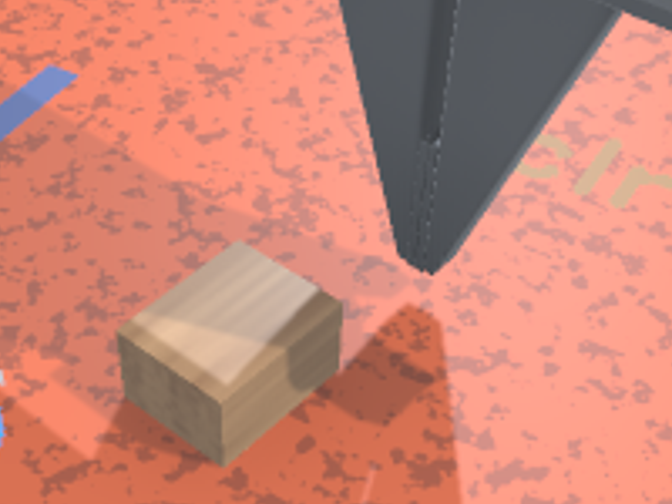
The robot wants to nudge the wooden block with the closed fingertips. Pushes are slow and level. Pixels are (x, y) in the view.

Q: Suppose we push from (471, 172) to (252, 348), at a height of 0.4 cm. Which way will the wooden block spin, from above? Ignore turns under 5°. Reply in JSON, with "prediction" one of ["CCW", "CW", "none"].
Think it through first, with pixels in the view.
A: In the view, it goes mostly left.
The center of mass is at (231, 350). Projected to the push's height, it's at (231, 365).
The push's line passes through the center of mass.
Pushing left, through the center of mass, slides it with almost no turn.
Answer: {"prediction": "none"}
